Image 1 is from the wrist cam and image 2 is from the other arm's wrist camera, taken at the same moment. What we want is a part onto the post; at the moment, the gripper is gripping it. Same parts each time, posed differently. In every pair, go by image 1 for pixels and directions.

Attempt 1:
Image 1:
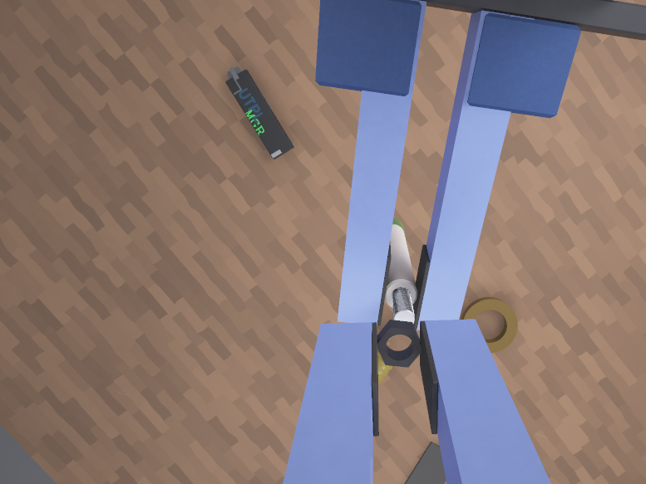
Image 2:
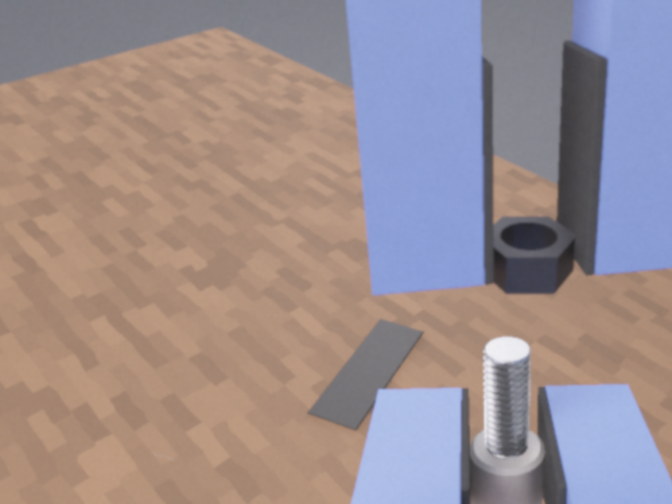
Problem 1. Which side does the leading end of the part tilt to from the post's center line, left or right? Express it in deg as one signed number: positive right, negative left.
-0.7
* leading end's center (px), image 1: (398, 338)
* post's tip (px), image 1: (404, 319)
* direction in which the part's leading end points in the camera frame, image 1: [-0.03, -0.21, 0.98]

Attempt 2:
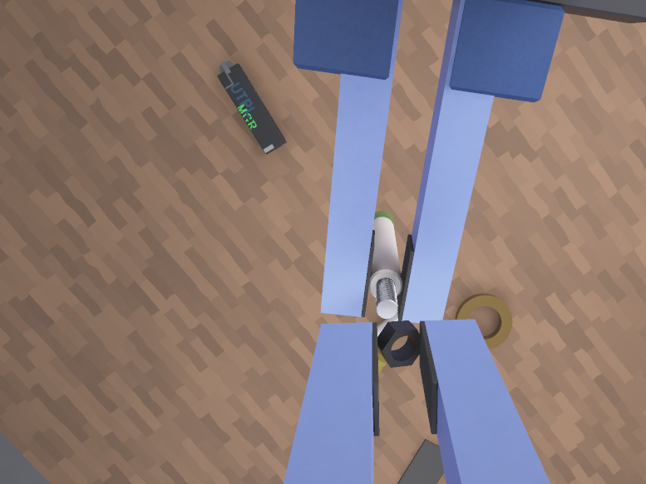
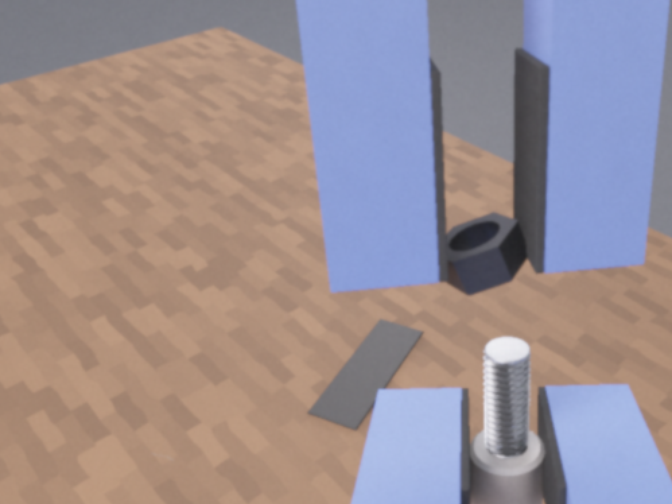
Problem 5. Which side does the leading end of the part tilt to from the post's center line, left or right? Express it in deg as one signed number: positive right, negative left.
-20.3
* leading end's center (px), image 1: (395, 338)
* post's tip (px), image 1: (387, 309)
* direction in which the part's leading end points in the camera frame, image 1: [-0.37, -0.29, 0.88]

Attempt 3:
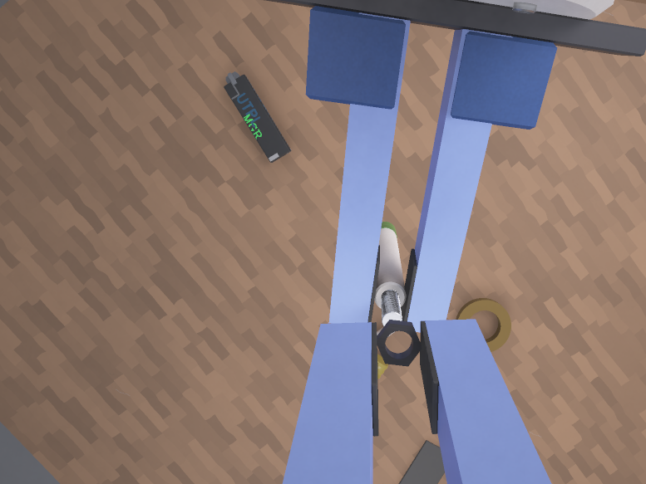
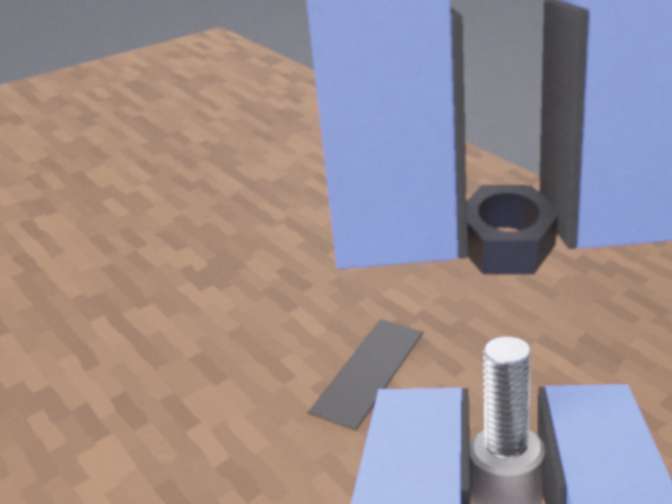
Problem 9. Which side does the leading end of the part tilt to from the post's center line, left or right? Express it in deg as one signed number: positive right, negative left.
-1.5
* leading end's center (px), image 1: (398, 339)
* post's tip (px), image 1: (392, 321)
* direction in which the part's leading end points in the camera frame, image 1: [-0.03, -0.02, 1.00]

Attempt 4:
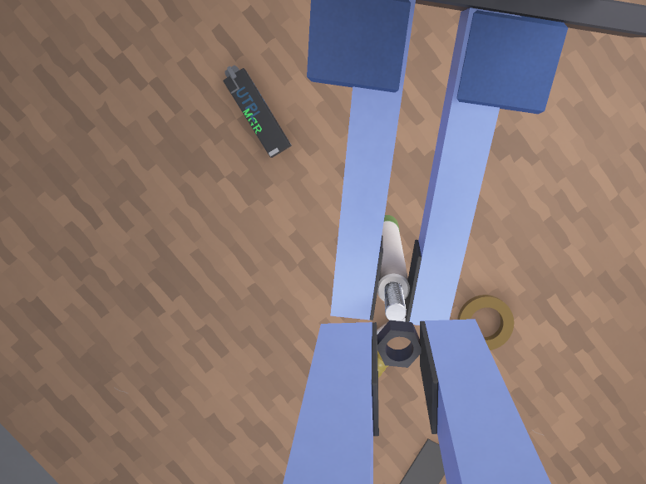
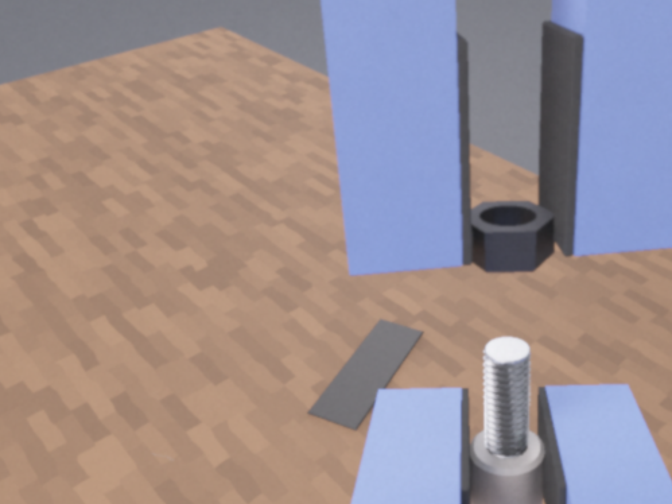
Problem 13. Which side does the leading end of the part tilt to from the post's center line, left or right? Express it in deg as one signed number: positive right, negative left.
0.0
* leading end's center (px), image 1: (398, 337)
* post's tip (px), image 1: (395, 313)
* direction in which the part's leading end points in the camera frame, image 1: [-0.03, -0.32, 0.95]
